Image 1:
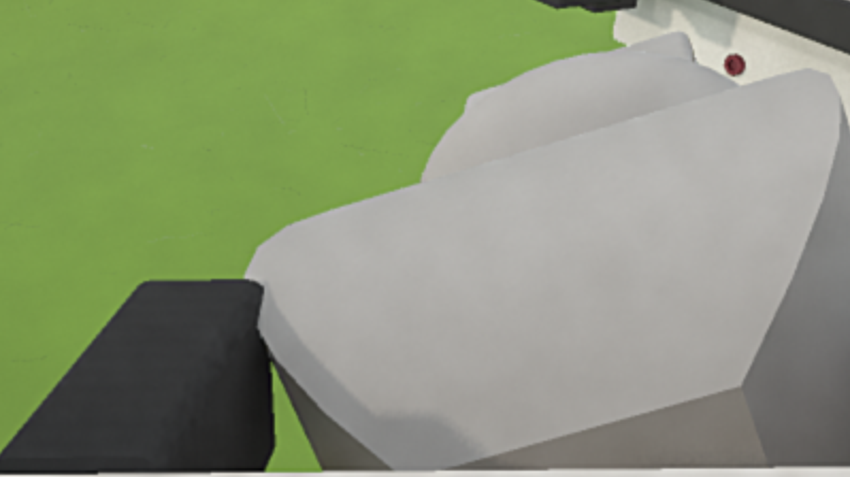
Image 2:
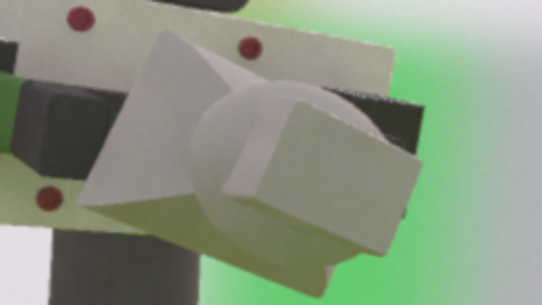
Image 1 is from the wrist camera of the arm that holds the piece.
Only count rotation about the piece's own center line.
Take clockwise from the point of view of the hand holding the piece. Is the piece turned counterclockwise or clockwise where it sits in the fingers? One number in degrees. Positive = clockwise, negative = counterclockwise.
-18

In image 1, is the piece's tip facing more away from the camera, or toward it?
Away

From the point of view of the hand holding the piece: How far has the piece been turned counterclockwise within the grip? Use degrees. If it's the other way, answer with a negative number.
18

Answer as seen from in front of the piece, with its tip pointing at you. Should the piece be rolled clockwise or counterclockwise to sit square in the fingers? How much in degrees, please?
Counterclockwise, 18 degrees

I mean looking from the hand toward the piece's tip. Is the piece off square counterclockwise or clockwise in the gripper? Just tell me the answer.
Counterclockwise
